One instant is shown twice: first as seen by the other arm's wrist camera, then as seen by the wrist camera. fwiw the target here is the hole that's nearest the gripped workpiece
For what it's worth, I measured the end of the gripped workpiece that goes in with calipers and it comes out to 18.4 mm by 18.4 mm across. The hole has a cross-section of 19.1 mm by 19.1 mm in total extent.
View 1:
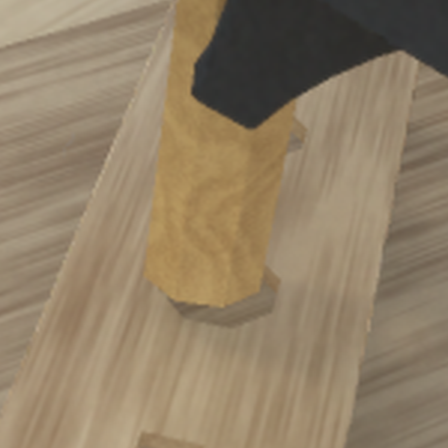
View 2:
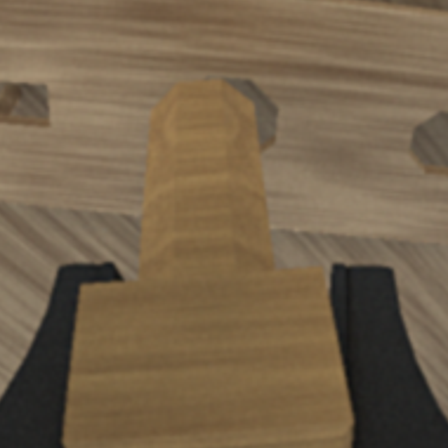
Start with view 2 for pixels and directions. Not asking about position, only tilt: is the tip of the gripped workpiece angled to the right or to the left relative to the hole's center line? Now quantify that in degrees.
7° left
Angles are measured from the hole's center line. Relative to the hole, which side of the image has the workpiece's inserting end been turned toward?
Left
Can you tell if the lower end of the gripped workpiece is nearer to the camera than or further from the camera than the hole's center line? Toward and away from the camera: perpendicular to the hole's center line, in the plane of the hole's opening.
Nearer
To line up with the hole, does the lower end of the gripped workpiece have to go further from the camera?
Yes
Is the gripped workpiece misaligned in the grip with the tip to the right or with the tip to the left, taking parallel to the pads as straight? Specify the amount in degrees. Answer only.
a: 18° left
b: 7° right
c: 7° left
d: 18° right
c
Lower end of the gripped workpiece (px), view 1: (203, 269)
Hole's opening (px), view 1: (219, 284)
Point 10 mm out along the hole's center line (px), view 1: (226, 238)
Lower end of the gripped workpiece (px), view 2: (203, 124)
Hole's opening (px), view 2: (226, 121)
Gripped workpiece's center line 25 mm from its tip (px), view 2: (205, 211)
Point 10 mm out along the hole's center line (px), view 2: (221, 151)
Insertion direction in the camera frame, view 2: [0.00, -0.62, 0.79]
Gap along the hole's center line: 5.9 mm
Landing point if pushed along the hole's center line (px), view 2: (207, 108)
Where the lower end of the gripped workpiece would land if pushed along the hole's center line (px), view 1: (199, 296)
